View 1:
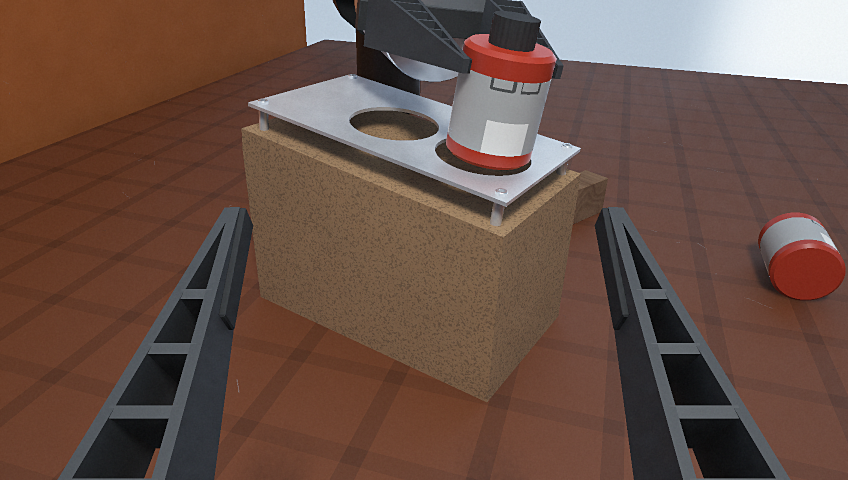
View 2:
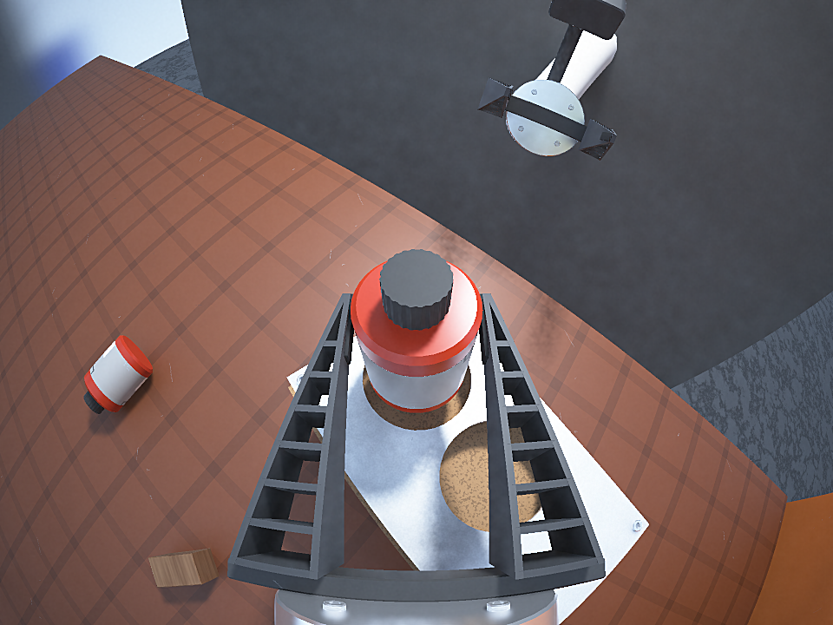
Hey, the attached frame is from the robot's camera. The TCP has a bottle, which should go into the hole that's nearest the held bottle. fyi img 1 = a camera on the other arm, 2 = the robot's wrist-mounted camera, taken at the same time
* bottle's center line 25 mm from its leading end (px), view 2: (416,340)
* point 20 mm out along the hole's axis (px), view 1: (490,114)
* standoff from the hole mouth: 2 mm
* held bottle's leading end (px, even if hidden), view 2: (416,368)
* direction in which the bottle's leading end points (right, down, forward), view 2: [0.00, 0.54, 0.84]
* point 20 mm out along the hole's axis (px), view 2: (420,356)
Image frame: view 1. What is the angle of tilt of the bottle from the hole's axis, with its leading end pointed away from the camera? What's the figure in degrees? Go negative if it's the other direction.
-1
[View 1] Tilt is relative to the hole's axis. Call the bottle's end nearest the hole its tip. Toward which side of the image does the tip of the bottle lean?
Left
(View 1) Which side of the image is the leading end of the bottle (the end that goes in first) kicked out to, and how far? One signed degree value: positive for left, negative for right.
2°
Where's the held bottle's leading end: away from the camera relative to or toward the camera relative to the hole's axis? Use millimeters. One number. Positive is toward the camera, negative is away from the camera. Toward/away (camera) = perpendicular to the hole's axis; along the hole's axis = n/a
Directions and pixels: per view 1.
3
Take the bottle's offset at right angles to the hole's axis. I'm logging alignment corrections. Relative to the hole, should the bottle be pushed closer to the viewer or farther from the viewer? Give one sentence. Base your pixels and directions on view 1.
It should be pushed farther from the viewer.
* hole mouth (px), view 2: (417,377)
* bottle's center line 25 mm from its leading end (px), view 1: (498,102)
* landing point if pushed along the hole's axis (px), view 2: (416,370)
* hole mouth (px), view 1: (483,154)
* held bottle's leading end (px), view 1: (487,153)
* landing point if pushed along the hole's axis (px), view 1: (486,157)
